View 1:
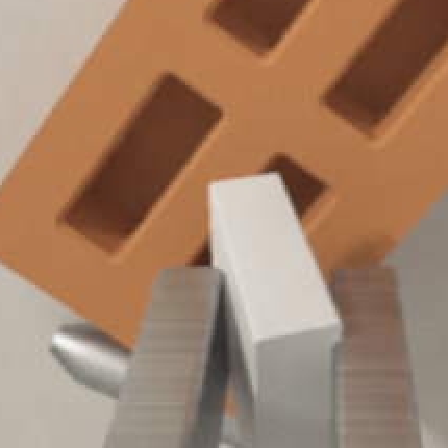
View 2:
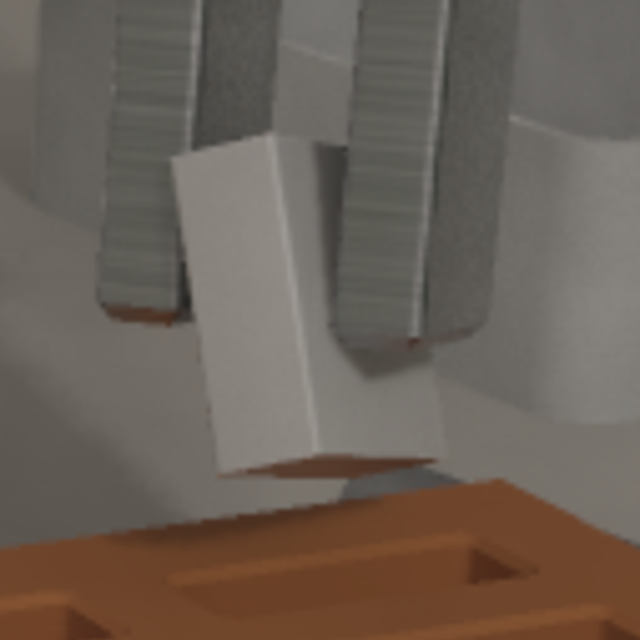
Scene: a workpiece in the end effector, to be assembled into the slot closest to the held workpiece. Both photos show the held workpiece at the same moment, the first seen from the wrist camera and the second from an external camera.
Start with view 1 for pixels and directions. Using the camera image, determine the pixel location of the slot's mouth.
[248, 247]
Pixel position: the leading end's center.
[245, 260]
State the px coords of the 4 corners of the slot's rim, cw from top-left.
[279, 154], [335, 195], [220, 333], [166, 296]
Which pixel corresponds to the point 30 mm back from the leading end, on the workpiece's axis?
[288, 395]
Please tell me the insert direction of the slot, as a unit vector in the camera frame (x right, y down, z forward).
[0.04, -0.28, 0.96]
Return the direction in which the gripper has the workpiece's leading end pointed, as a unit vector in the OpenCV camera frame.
[-0.29, -0.51, 0.81]
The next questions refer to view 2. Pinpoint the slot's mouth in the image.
[351, 574]
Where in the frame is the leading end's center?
[335, 468]
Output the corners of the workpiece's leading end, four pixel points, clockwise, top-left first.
[214, 476], [320, 455], [450, 460], [349, 479]
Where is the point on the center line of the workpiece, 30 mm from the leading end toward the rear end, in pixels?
[295, 198]
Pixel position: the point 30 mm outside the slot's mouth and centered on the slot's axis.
[371, 313]
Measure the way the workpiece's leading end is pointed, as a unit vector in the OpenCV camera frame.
[0.15, 0.99, 0.02]
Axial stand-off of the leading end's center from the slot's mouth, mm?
13 mm
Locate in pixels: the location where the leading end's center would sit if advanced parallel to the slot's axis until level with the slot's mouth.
[327, 583]
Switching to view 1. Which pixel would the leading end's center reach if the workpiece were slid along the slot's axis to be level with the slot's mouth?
[254, 228]
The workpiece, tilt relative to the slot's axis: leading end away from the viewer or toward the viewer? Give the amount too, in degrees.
toward, 11°
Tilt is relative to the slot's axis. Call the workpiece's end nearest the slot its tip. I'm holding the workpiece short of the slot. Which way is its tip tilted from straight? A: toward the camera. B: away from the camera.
A
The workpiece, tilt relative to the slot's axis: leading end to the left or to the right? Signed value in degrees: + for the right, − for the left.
-23
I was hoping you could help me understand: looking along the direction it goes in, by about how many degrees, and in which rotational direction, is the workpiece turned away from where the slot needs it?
37° counterclockwise
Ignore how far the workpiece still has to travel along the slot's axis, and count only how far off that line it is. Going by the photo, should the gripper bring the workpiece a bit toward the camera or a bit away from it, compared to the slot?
A bit away from the camera, 4 mm.
